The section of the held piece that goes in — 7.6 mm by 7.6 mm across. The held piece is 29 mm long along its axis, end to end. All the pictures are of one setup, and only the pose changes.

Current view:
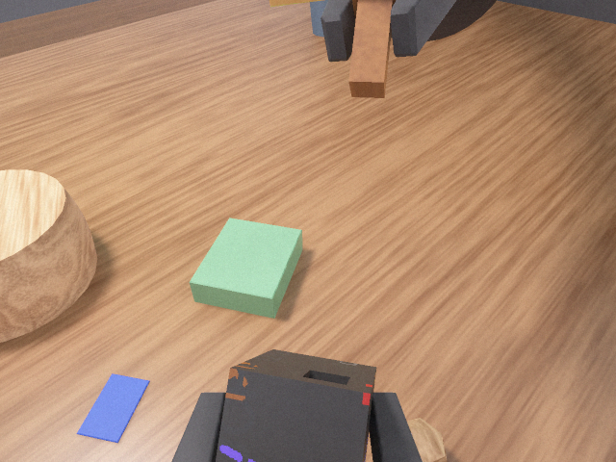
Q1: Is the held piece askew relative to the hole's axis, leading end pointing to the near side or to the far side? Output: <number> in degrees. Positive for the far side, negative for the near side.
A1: -2
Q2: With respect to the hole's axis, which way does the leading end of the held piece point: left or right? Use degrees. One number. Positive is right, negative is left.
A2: 1
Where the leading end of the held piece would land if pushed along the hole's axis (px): [330, 366]
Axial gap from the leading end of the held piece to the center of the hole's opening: 60.5 mm

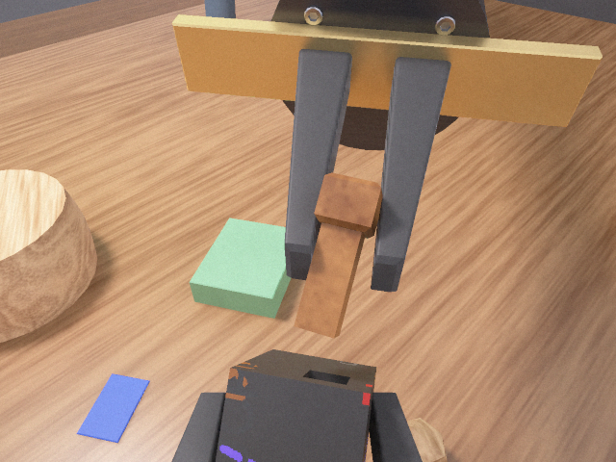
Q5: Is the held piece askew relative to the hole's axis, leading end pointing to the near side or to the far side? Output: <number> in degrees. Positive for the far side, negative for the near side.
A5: 1
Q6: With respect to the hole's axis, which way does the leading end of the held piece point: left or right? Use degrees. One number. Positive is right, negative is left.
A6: -7
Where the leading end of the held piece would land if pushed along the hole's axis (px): [311, 374]
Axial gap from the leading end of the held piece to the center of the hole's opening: 7.9 mm

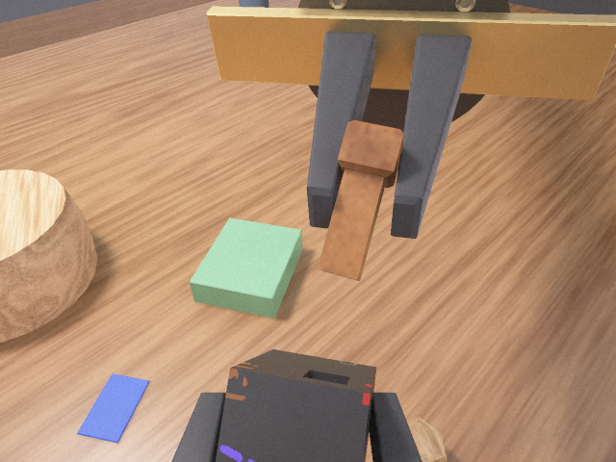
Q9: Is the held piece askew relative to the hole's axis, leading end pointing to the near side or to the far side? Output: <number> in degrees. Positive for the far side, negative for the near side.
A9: 1
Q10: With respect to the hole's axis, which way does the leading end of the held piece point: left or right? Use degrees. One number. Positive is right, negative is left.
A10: -8
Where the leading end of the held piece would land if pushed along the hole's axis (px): [326, 375]
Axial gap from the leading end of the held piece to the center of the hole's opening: 18.7 mm

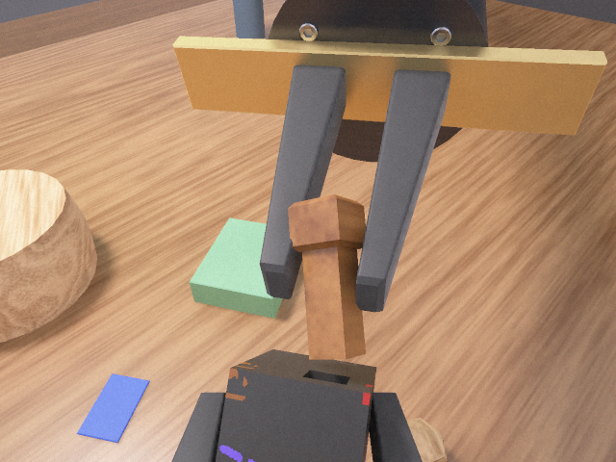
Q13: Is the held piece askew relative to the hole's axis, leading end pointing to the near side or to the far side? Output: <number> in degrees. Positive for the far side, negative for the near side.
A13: -1
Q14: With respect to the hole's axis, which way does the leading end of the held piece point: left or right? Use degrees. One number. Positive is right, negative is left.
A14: 12
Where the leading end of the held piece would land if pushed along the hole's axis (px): [334, 378]
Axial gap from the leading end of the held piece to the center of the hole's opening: 4.0 mm

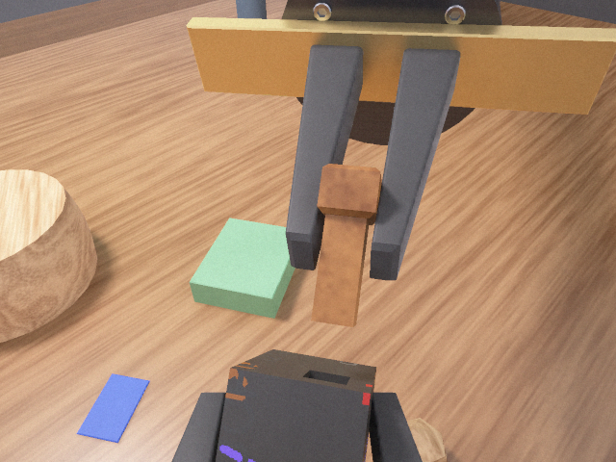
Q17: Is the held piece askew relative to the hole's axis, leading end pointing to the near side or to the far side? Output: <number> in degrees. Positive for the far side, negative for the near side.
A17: 0
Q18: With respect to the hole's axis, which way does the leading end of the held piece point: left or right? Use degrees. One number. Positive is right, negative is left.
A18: 0
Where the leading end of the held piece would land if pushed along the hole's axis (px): [327, 377]
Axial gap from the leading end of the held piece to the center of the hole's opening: 9.8 mm

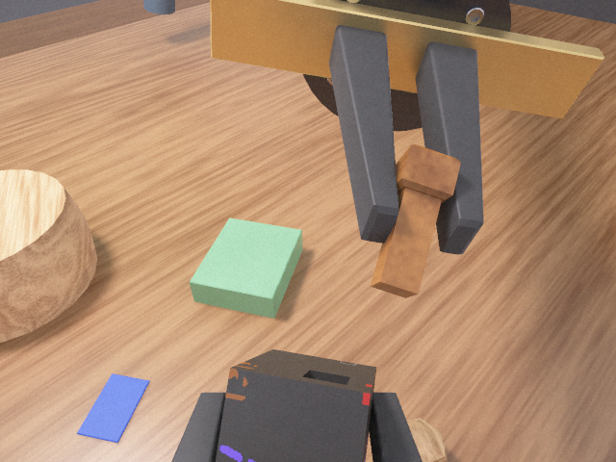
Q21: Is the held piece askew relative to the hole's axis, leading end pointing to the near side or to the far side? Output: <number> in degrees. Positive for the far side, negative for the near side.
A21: -10
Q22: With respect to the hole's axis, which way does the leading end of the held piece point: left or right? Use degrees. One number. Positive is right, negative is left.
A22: -8
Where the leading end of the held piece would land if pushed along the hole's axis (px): [382, 381]
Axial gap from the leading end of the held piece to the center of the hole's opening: 17.4 mm

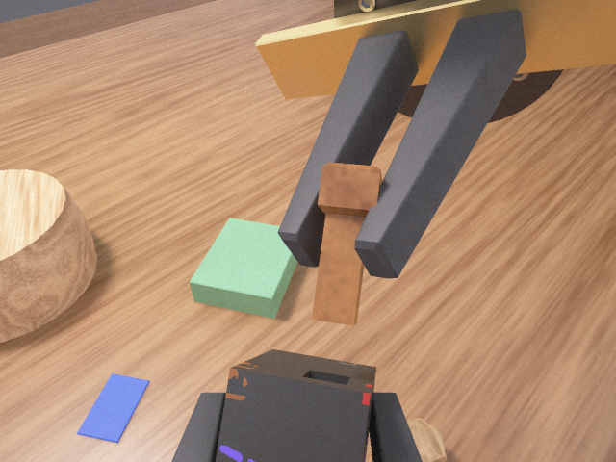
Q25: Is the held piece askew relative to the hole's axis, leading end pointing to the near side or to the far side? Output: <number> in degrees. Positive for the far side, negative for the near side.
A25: 0
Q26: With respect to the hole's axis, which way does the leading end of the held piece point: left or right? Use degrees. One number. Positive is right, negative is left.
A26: 0
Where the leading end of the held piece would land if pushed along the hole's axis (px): [327, 377]
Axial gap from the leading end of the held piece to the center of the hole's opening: 10.1 mm

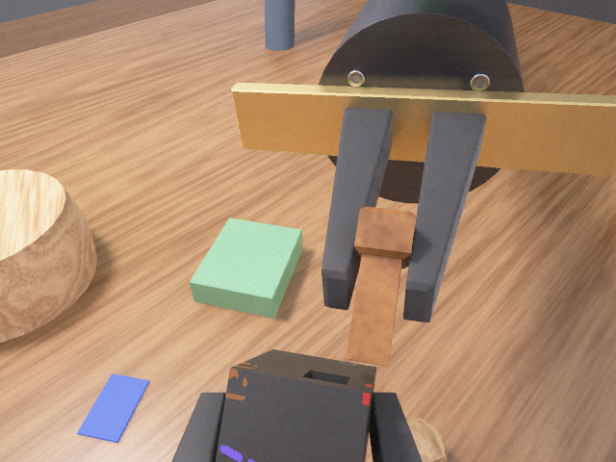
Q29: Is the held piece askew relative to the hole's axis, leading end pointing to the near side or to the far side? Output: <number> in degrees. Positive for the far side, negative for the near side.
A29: -9
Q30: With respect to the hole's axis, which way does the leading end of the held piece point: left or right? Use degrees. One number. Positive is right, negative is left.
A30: -1
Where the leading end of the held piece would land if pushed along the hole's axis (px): [365, 381]
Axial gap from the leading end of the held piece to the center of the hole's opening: 3.4 mm
